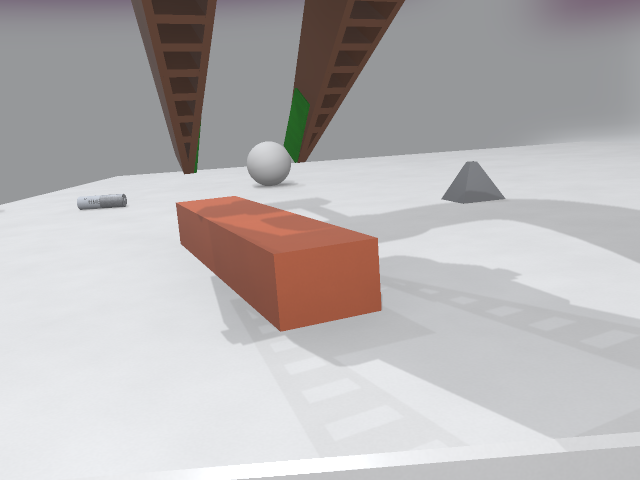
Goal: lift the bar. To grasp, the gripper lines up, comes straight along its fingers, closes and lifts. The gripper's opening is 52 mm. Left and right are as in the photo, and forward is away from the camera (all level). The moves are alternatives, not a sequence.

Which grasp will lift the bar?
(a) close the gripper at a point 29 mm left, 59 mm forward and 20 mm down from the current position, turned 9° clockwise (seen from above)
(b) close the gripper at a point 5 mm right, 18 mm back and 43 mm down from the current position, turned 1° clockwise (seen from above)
(b)

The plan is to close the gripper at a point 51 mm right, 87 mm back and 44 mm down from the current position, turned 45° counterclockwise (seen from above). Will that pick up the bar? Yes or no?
No

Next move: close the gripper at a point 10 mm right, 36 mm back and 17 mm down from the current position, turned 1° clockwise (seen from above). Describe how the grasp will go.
The fingers miss it, and close on air.

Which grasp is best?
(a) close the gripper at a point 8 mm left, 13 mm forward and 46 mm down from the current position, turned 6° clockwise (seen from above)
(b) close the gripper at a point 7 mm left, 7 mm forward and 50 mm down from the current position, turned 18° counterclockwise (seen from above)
(a)

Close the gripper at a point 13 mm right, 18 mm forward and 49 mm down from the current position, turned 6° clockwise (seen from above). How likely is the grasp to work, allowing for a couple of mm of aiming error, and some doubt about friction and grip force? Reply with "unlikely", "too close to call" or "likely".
unlikely

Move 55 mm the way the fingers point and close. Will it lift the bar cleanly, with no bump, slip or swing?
Yes

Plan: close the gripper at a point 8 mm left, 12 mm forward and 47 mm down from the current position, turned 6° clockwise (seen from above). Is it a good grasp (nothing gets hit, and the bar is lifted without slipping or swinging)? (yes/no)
yes

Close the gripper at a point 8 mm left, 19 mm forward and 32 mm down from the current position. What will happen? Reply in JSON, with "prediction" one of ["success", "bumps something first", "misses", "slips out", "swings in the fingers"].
{"prediction": "success"}
